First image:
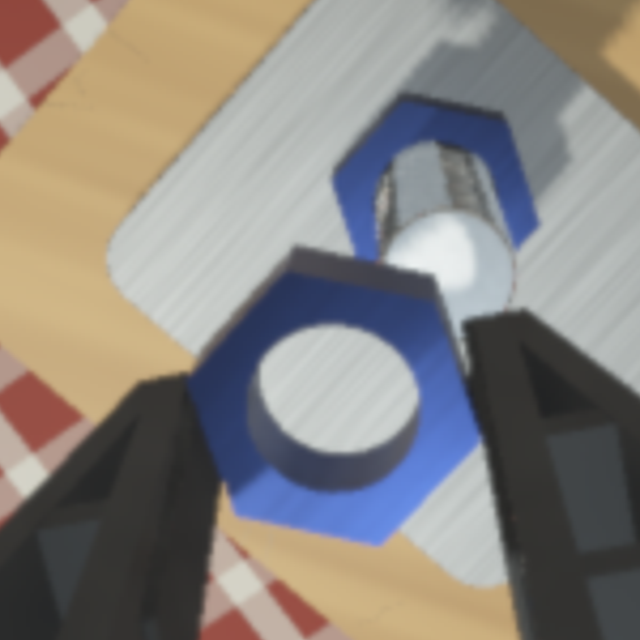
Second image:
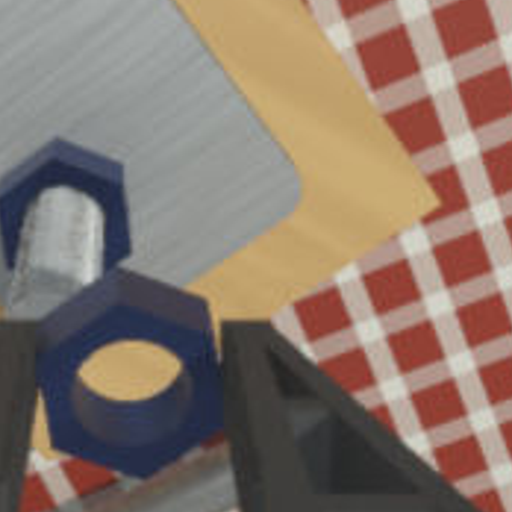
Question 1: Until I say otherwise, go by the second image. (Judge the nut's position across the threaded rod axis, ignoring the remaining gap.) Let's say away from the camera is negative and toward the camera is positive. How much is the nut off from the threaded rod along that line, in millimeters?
+3.8 mm

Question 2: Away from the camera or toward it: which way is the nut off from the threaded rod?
toward

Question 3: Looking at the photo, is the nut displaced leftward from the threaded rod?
No

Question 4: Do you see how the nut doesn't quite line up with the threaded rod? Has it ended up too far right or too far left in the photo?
It's ended up too far right.

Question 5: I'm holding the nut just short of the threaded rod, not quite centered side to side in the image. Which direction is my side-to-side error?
Rightward.
